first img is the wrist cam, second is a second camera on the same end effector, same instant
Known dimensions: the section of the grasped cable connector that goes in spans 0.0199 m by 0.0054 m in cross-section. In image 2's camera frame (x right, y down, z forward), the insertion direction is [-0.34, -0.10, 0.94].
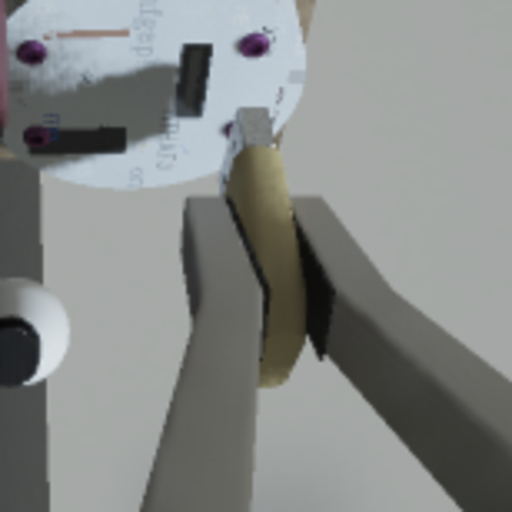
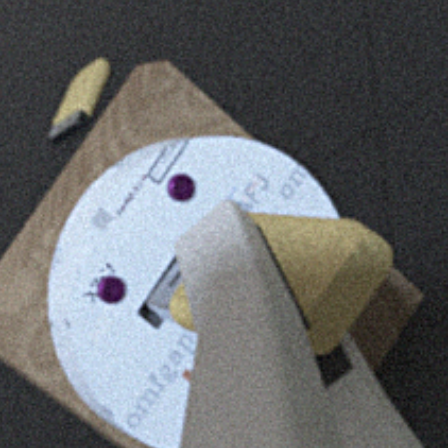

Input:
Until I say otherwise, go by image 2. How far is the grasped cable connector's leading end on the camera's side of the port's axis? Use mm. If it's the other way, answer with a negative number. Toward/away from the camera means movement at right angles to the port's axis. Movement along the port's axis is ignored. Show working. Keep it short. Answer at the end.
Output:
Image 2: leading end at (189, 265), port at (177, 277)
Image 1: leading end at (242, 144), port at (192, 82)
Let g be the gap along the axis, d the offset away from image 2's camera, and s the offset downward in image 2
s ≈ -2.4 mm
In image 2 it looks 1.7 mm out along the axis: 0.49 g + 0.87 d + 0.01 s = 1.7
In image 1 it looks 11.8 mm out along the axis: 0.75 g + 0.19 d - 0.64 s = 11.8
Solving: g = 15.4 mm, d = -6.7 mm
Answer: 6.7

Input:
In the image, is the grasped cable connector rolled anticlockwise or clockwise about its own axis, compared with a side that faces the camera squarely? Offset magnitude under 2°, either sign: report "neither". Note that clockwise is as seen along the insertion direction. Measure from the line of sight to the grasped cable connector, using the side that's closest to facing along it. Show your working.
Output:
Across its leading end, its midline runs from (154, 312) to (224, 220)
Square to the camera, that would run from (178, 323) to (200, 207)
So it's rolled about 29° clockwise
Answer: Clockwise

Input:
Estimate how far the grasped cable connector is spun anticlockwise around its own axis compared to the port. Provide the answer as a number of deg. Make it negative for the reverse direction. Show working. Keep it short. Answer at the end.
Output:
Across its leading end, its midline runs from (154, 312) to (224, 220)
Matched to the port, that would run from (157, 314) to (221, 218)
So it's rolled about 3° clockwise
Answer: -3
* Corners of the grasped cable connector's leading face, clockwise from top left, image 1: (236, 106), (269, 106), (247, 179), (217, 179)
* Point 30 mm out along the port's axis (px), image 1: (208, 217)
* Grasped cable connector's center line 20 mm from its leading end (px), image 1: (256, 240)
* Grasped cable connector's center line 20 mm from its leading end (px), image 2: (255, 277)
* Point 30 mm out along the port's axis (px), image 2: (269, 296)
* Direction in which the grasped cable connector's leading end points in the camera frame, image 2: [-0.34, -0.10, 0.94]
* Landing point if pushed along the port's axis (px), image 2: (147, 258)
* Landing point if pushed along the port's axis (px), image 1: (232, 78)

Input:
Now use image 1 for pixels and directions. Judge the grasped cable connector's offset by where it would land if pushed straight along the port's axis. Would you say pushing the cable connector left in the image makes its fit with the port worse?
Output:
No
